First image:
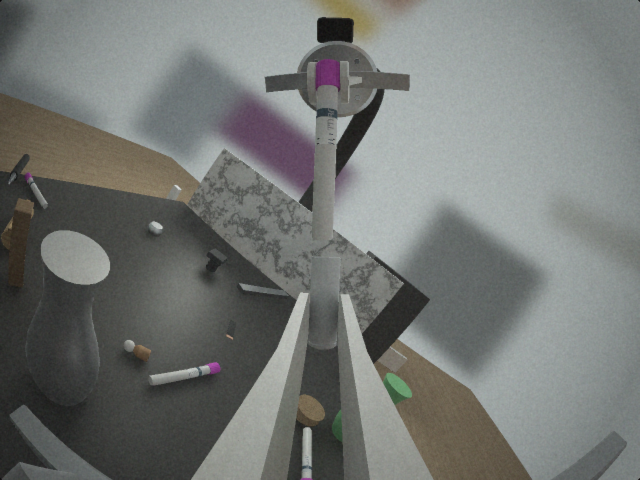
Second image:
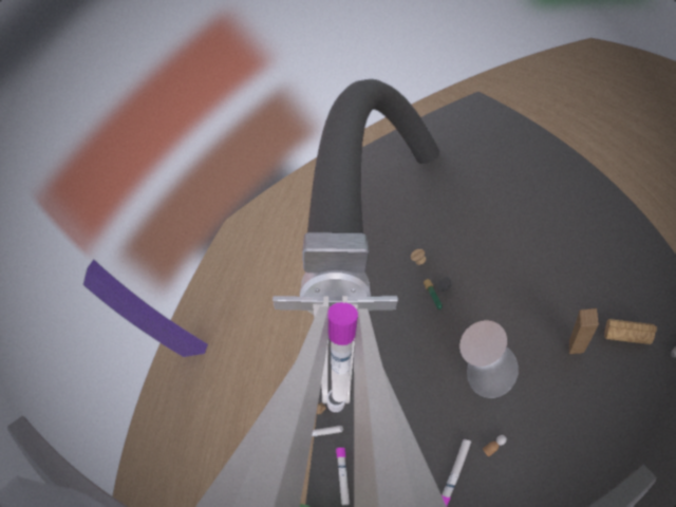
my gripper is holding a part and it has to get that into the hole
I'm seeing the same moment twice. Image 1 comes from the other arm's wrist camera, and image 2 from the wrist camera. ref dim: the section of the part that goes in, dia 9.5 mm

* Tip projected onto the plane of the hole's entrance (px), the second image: x=339, y=397
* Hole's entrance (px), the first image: x=326, y=256
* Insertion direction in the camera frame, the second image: [-0.02, 0.64, 0.77]
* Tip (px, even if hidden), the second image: x=339, y=395
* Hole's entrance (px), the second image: x=336, y=397
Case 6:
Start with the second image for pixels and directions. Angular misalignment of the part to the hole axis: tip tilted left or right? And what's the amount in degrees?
0°
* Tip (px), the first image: x=322, y=239
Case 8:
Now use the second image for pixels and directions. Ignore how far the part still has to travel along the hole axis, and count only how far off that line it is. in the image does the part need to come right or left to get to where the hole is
left
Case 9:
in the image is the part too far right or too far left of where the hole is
too far right
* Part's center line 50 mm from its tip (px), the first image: x=326, y=129
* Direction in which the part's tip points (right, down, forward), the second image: [-0.01, 0.80, 0.61]
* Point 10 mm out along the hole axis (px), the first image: x=326, y=234
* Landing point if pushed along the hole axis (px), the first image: x=321, y=256
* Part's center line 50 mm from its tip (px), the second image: x=341, y=358
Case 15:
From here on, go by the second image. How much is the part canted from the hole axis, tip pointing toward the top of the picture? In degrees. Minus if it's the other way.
-13
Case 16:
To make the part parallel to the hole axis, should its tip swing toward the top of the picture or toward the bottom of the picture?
Up
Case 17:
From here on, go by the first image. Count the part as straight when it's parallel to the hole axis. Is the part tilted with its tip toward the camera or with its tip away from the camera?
It's tilted 13° with its tip away from the camera.
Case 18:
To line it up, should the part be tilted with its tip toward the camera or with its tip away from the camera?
Tilt it 13° with its tip toward the camera.
